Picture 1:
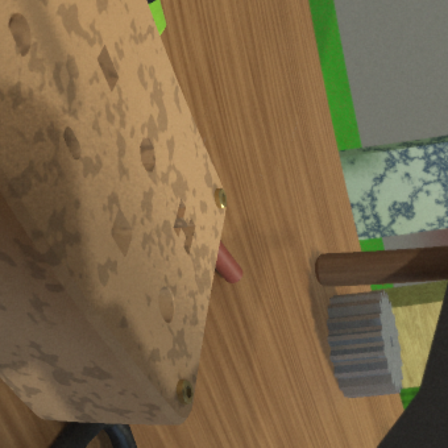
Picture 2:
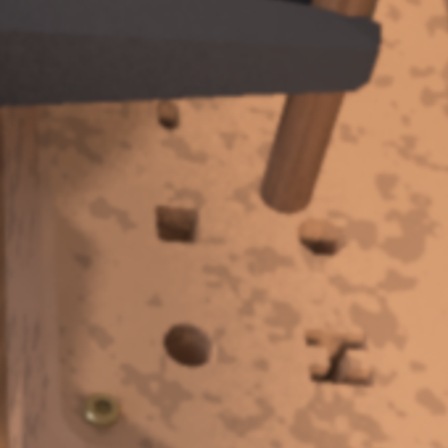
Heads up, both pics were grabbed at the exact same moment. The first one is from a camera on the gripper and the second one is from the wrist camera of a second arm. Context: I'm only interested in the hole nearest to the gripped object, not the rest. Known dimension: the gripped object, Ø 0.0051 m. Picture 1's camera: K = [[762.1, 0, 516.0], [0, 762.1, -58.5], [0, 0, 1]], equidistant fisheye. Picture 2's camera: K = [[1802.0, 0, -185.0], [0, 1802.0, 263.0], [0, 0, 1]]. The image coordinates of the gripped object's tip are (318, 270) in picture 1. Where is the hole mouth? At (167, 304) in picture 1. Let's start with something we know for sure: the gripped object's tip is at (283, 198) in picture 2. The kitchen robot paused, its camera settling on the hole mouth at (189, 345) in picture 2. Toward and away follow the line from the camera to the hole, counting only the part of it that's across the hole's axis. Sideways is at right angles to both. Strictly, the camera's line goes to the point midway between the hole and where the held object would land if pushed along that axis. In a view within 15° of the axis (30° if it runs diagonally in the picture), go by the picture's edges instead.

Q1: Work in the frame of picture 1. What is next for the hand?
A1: Tilt the gripped object's rear end 4° up in the image and 4° away from the camera, pivoting on its tip. Move the gripped object 3.6 mm down in the image and 1.1 mm toward the camera. Then guide it straight in.
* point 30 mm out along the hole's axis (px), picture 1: (352, 290)
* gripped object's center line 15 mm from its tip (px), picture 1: (416, 265)
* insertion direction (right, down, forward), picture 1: [-0.98, 0.15, -0.08]
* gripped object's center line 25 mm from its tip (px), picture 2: (337, 22)
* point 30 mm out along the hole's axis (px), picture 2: (264, 175)
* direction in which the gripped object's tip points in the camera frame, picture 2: [0.02, 0.60, 0.80]
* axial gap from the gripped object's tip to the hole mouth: 25.0 mm
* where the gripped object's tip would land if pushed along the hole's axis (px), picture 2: (219, 337)
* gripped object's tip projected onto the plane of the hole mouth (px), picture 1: (167, 281)

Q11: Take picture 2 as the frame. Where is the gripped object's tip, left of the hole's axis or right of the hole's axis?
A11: right

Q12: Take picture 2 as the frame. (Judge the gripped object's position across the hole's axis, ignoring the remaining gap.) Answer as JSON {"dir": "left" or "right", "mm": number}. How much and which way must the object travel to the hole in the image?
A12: {"dir": "left", "mm": 2.6}

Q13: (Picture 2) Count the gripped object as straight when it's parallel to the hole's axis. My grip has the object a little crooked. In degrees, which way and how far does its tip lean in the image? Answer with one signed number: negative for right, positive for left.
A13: -5°

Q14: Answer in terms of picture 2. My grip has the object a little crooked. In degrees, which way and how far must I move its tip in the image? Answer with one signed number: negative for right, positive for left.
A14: 5°
